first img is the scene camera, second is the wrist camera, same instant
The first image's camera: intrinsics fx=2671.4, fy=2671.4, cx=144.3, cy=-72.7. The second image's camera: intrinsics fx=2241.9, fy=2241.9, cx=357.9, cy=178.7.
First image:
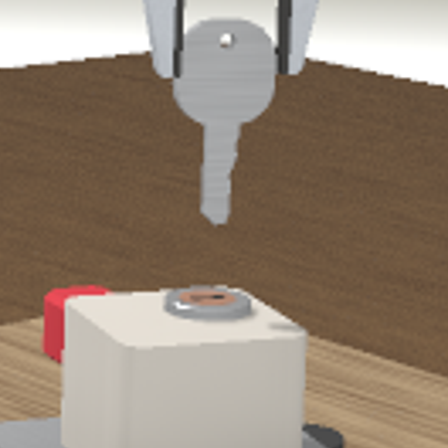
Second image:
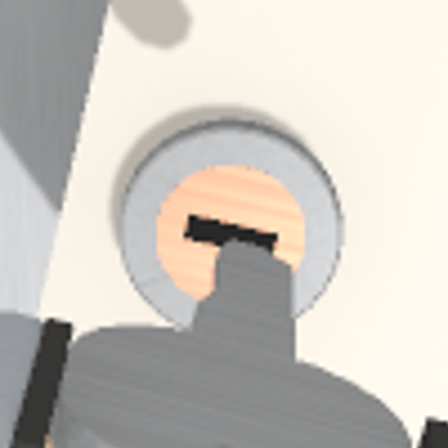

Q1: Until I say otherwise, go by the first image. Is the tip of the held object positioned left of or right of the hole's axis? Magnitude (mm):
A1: right, 1.8 mm
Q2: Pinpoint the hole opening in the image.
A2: [207, 297]
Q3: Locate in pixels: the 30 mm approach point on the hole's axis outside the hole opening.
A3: [212, 180]
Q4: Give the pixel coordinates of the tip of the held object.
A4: [218, 223]
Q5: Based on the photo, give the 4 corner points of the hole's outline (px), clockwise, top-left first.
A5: [189, 297], [222, 295], [226, 298], [193, 300]
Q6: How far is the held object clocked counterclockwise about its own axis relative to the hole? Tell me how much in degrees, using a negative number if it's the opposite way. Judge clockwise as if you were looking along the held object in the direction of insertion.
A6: -2.1
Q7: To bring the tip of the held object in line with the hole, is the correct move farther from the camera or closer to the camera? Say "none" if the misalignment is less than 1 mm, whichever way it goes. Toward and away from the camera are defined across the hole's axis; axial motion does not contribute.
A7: farther
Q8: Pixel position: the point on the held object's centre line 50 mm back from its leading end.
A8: [226, 24]
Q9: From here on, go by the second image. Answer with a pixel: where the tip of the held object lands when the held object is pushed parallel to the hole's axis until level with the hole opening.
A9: [247, 185]
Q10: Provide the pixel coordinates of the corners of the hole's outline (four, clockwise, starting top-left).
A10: [188, 213], [278, 234], [272, 259], [182, 238]
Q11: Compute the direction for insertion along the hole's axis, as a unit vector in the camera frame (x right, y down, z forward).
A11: [-0.03, -0.30, 0.95]
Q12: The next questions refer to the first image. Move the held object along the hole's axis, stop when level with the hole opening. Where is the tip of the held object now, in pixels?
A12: [214, 303]
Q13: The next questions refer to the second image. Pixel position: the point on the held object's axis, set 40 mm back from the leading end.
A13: [233, 441]
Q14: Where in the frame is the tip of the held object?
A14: [243, 254]
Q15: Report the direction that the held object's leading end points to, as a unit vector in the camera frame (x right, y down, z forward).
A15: [-0.03, -0.30, 0.95]
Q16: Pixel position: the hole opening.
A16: [230, 236]
